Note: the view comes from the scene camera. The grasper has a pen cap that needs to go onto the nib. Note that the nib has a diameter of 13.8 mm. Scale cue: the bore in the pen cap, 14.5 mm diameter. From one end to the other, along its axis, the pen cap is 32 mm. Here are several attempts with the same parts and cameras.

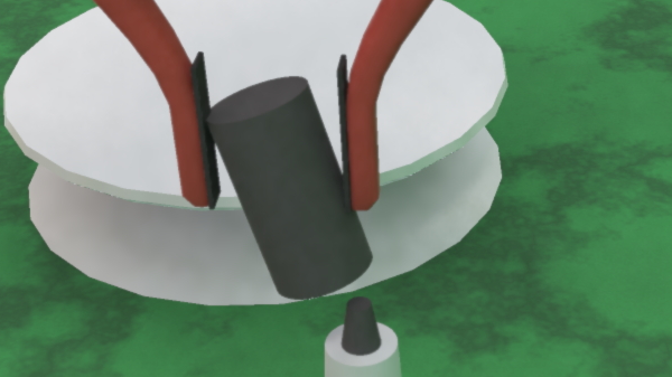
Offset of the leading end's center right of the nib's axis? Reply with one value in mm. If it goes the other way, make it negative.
-5.3
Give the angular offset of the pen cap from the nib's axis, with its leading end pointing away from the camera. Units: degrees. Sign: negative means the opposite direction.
-10
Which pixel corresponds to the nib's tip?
(359, 303)
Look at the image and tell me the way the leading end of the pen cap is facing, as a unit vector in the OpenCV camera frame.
[0.29, 0.85, 0.44]

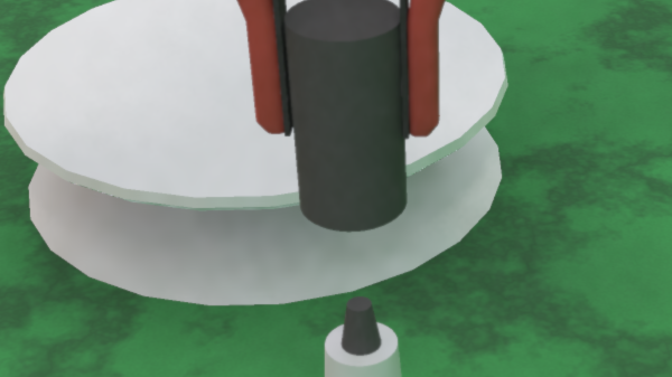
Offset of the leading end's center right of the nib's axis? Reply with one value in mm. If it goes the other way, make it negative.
0.0
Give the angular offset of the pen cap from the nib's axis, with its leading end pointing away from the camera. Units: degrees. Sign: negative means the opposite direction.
0
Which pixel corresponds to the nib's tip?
(359, 303)
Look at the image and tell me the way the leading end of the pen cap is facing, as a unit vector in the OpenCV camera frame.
[0.00, 0.82, 0.57]
